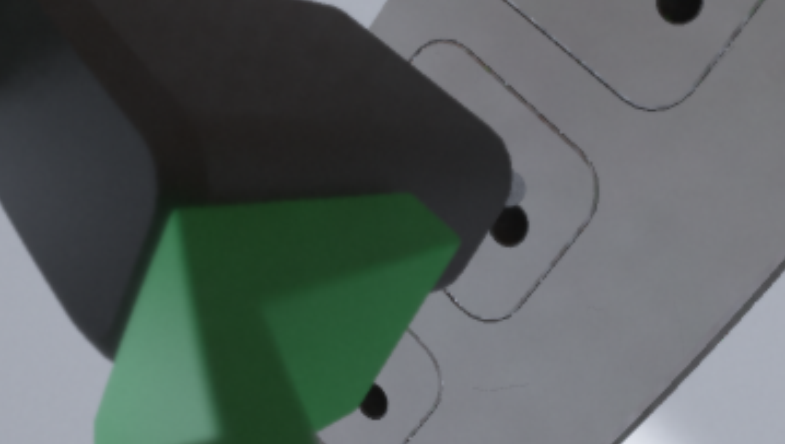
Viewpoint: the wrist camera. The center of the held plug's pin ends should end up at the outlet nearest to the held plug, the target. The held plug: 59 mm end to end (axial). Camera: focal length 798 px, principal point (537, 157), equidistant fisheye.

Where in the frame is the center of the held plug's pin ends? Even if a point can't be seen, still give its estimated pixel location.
(457, 144)

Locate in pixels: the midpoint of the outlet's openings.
(462, 178)

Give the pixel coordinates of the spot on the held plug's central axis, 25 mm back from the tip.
(330, 140)

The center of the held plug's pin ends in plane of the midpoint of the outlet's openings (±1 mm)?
No

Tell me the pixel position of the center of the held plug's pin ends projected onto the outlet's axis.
(428, 180)

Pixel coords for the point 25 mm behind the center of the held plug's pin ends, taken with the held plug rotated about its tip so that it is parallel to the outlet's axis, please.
(330, 140)

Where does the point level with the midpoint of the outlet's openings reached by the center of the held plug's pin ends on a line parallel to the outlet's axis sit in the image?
(490, 145)

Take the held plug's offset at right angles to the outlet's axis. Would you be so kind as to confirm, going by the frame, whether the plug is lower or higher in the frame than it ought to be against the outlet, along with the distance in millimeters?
Higher, 5 mm

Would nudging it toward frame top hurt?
Yes

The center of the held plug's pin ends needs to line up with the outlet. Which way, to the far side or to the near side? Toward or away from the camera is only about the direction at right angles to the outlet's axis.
Far side

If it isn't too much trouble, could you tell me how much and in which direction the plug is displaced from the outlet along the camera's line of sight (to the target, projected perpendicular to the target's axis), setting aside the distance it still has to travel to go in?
5 mm toward the camera

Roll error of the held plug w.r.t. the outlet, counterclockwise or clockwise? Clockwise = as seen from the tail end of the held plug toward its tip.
Counterclockwise

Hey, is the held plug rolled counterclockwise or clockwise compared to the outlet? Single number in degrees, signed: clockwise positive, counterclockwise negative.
-4.6

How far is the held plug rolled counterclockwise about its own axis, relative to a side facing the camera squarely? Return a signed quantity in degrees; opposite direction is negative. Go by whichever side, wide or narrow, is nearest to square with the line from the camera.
-33.5

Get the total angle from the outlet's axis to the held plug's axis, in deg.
0.0°
